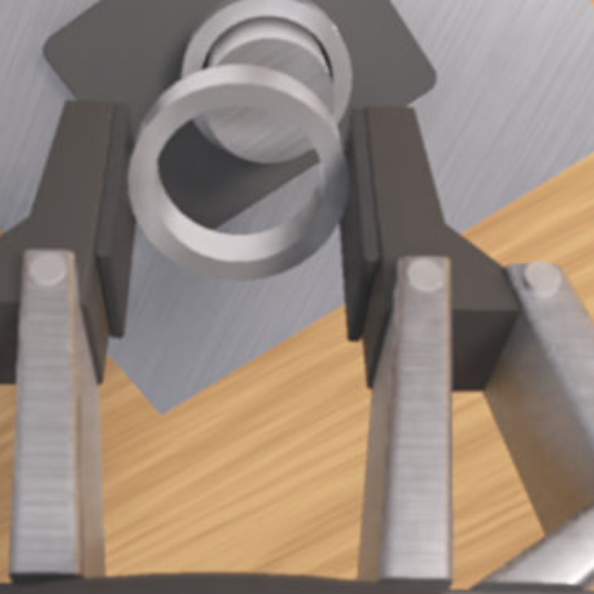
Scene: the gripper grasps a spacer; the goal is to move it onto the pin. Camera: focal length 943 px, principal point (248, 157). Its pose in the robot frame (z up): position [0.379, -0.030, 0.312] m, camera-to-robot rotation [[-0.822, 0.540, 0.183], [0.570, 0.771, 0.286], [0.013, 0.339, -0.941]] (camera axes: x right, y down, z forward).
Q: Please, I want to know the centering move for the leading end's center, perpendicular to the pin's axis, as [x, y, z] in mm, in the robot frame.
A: [-6.6, 0.5, 0.0]
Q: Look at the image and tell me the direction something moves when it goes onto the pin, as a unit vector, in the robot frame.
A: [0.00, 0.00, -1.00]
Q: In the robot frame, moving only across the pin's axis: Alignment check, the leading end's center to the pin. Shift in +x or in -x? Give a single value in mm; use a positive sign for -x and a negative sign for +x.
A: 6.6
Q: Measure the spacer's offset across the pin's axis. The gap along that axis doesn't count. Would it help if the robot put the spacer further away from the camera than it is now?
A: No
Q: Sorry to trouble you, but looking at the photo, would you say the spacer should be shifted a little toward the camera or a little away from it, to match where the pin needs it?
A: toward
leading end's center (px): (239, 163)
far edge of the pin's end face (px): (272, 162)
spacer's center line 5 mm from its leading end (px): (238, 176)
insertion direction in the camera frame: [-0.01, -0.34, 0.94]
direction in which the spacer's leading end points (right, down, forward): [0.00, -0.41, 0.91]
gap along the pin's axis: 24.0 mm
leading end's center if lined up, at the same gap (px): (274, 144)
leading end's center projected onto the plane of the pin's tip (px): (238, 119)
